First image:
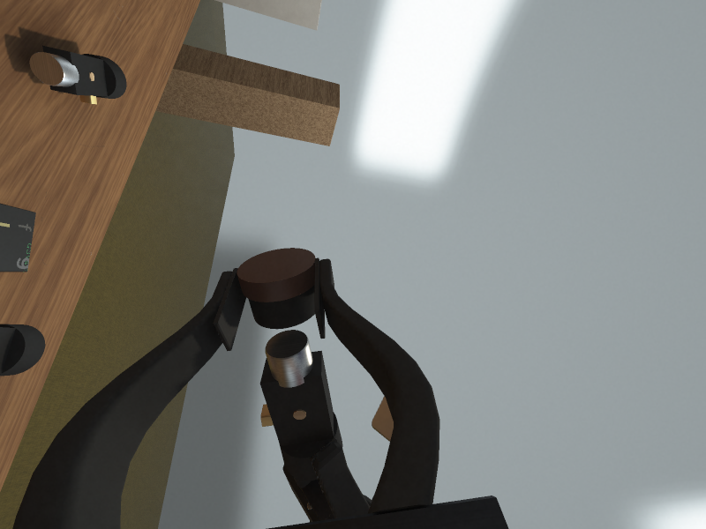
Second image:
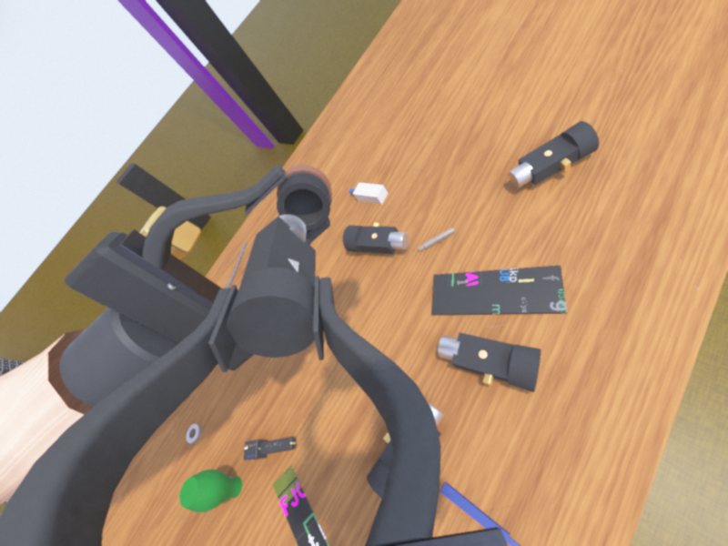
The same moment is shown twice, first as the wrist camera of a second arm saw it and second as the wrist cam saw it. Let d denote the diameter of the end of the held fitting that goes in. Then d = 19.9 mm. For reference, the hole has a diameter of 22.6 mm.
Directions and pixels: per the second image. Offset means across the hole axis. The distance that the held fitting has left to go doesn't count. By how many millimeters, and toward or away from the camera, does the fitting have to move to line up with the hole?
9.9 mm toward the camera.
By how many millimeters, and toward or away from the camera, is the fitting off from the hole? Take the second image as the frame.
9.9 mm away from the camera.
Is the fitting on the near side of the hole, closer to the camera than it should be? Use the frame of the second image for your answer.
No
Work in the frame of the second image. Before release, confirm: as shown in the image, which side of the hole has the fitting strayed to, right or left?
Left
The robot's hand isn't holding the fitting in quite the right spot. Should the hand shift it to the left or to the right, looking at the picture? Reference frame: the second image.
It should shift it to the right.
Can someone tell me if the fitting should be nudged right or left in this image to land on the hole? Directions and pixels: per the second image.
It should be nudged right.
